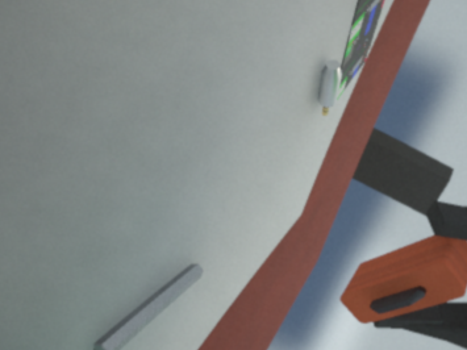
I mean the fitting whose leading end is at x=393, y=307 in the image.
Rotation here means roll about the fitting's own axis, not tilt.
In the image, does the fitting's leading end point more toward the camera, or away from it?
toward
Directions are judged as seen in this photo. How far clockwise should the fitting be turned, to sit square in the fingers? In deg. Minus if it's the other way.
-30
